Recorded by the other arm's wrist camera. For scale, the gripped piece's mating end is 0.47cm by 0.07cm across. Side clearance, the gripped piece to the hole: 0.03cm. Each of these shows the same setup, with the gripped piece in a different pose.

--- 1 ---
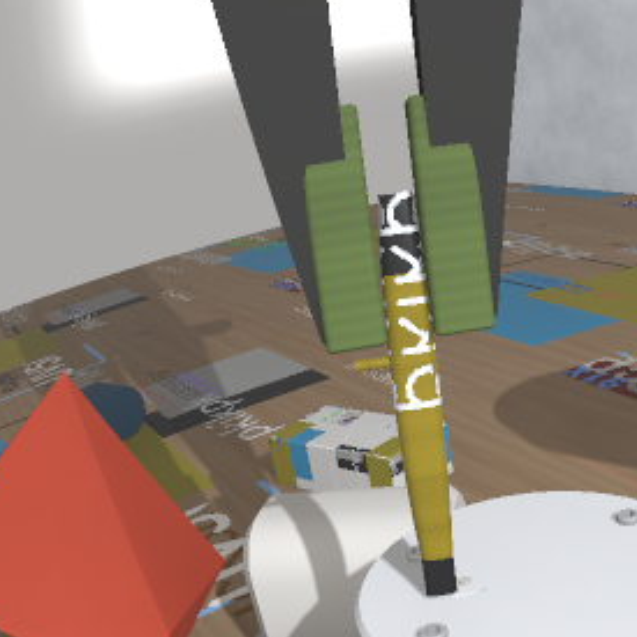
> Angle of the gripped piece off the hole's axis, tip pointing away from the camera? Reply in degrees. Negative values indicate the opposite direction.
-10
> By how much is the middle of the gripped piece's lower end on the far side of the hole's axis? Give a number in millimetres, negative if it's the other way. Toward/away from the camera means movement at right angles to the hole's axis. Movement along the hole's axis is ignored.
0

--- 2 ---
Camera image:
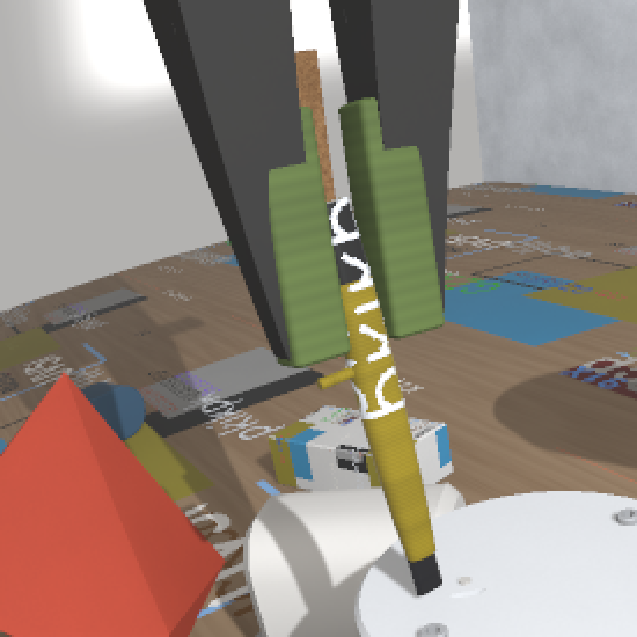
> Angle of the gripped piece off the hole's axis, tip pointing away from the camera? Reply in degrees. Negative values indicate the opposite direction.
-5
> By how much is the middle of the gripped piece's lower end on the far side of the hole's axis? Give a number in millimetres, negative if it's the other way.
1

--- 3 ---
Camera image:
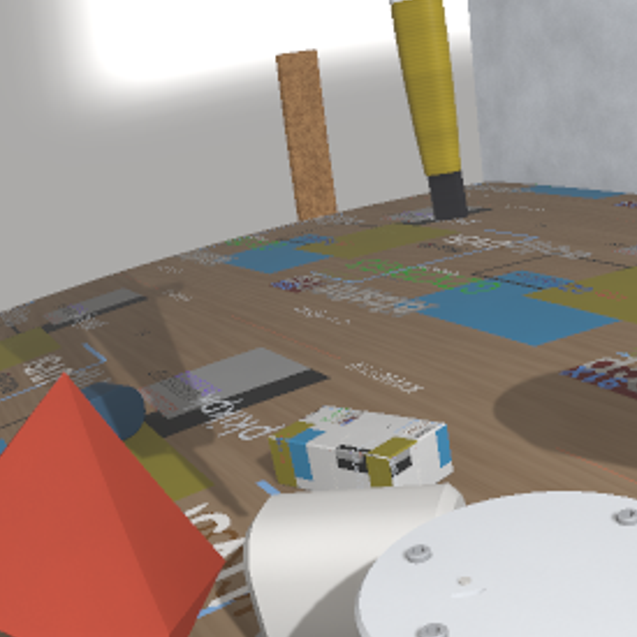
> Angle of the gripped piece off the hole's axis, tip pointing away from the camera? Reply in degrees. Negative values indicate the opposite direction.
-2
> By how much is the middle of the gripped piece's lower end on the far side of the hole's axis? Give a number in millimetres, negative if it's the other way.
0

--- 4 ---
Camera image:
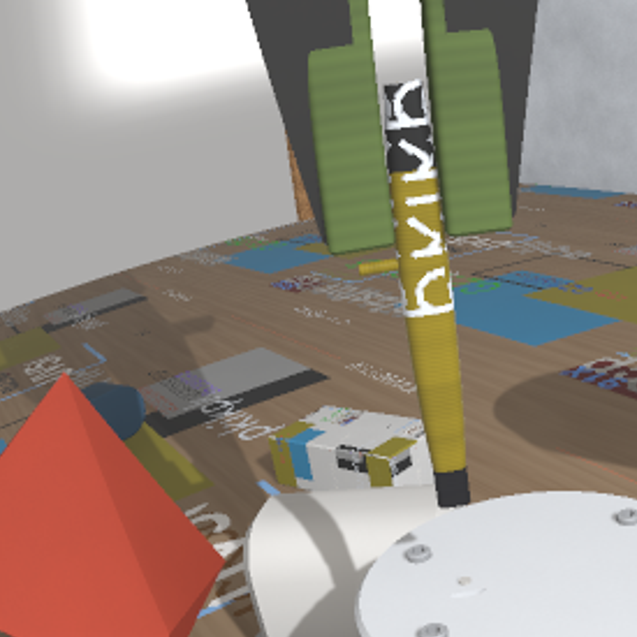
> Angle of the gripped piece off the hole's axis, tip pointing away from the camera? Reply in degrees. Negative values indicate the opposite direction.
0
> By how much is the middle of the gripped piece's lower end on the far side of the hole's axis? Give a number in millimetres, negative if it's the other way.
0

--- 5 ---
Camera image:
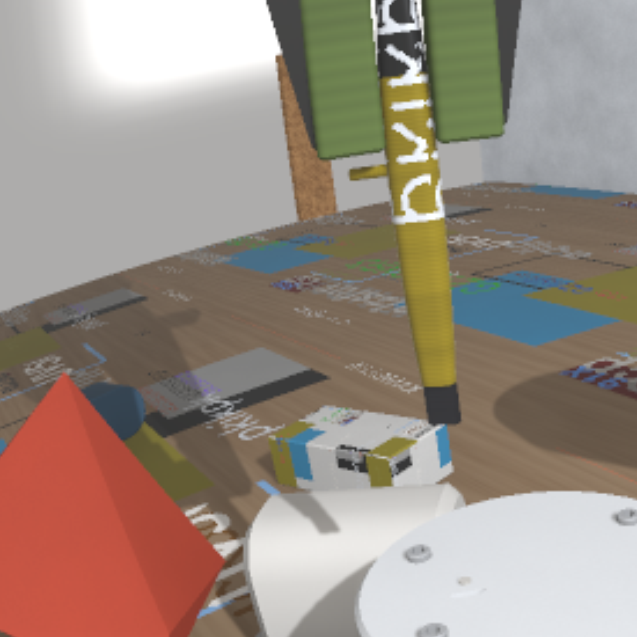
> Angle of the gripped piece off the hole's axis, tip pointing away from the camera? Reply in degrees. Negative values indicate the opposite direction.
0
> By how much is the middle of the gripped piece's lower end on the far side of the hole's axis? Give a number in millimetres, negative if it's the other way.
1
